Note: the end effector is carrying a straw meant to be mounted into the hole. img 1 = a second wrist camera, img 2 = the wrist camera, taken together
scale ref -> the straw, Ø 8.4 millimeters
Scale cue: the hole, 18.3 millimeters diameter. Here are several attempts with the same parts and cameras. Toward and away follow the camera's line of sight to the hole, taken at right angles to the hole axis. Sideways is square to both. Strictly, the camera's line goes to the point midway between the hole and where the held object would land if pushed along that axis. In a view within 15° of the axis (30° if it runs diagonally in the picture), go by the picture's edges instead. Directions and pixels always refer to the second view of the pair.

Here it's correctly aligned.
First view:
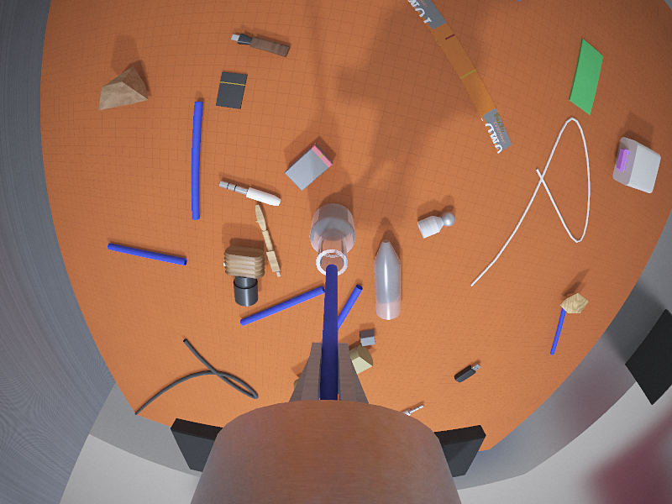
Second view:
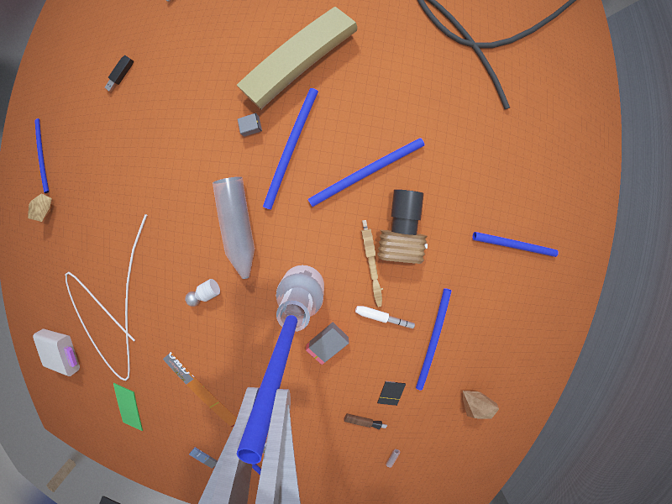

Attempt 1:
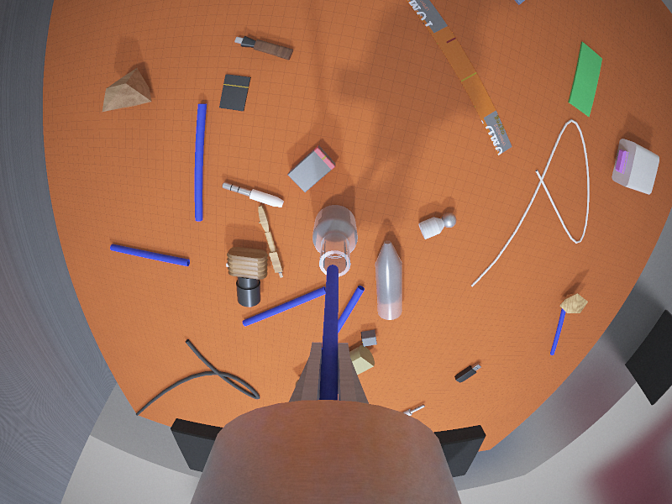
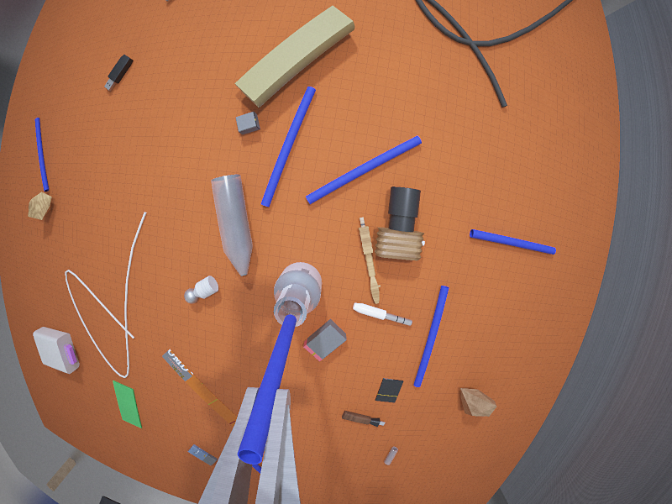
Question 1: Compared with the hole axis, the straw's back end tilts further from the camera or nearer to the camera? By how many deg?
0°

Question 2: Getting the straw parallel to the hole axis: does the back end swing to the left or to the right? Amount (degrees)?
0°

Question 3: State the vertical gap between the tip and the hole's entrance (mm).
10.2 mm

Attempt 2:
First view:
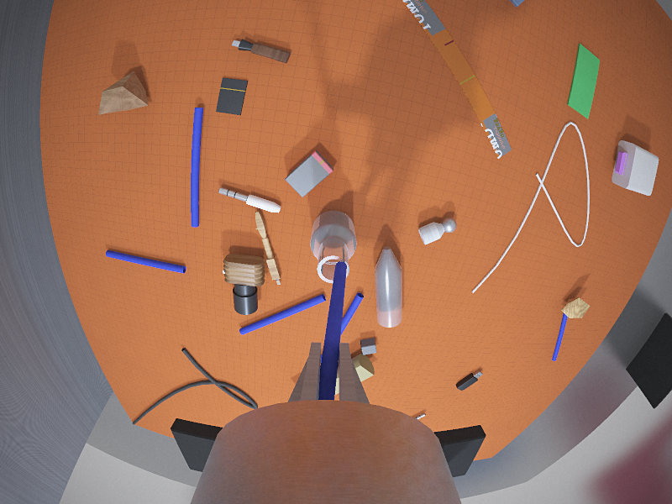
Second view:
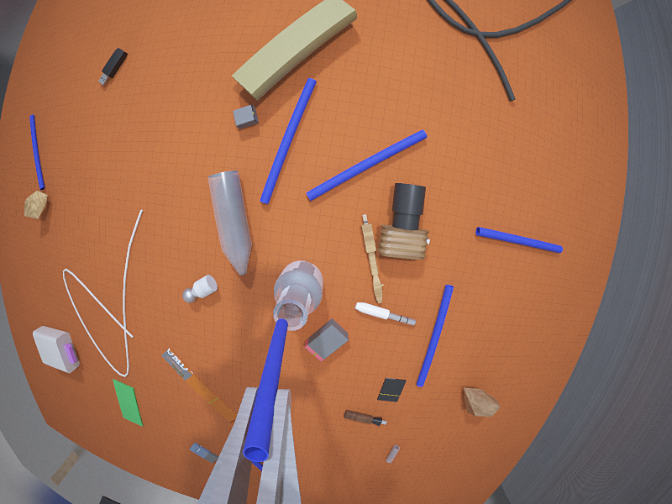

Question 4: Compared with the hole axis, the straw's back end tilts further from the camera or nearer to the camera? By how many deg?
Nearer, 6°

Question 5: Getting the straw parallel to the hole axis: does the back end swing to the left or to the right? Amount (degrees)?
Left, 3°

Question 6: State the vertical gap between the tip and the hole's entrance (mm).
3.5 mm
